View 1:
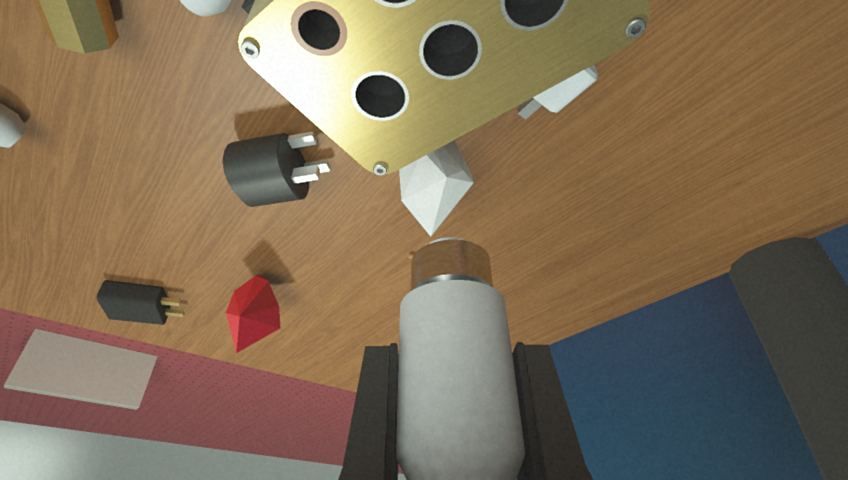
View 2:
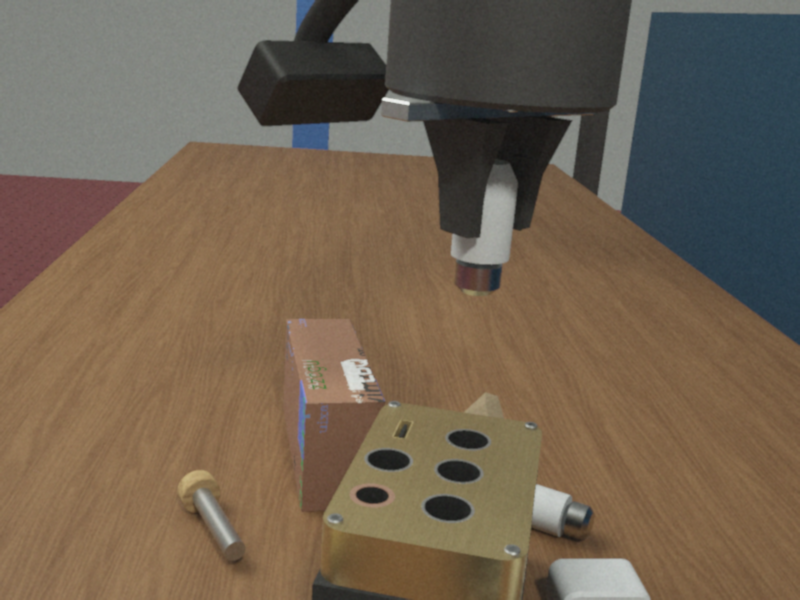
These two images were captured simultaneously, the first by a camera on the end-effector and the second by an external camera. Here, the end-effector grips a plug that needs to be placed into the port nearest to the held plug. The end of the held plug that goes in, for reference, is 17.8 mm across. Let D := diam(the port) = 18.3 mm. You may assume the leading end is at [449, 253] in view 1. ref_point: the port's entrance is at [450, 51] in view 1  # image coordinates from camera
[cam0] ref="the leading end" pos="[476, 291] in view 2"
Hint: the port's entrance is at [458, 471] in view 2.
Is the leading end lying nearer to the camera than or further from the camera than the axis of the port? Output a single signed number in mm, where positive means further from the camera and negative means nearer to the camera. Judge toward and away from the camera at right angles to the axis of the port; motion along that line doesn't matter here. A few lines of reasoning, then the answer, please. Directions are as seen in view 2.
View 2: leading end at [476, 291], port at [458, 471]
View 1: leading end at [449, 253], port at [450, 51]
Let g be the gap along the axis, d the offset away from view 2's camera, and s the offset to the right in view 2
s ≈ -0.5 mm
In view 2 it looks 68.7 mm out along the axis: 0.88 g + 0.48 d = 68.7
In view 1 it looks -3.6 mm across the axis (right is positive): 0.83 d + 0.56 s = -3.6
Solving: g = 80.2 mm, d = -4.0 mm
=> -4.0

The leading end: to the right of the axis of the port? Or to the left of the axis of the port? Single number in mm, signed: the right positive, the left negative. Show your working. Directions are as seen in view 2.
Leading end at [476, 291], port at [458, 471]
Gap along the axis ≈ 80.6 mm
Pushed straight in, it lands at [457, 475]
Its miss has a component of 1.1 px to the left
Scale that way ≈ 2.41 px/mm
Offset = 1.1 / 2.41 = 0.5 mm
=> -0.5
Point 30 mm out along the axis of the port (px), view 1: [454, 107]
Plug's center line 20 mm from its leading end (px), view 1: [453, 334]
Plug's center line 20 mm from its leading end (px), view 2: [481, 240]
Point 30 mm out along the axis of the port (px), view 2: [465, 406]
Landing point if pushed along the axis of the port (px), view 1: [440, 57]

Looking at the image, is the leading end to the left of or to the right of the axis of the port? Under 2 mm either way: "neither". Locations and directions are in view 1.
Left

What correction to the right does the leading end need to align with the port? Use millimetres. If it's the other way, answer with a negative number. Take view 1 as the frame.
3.6
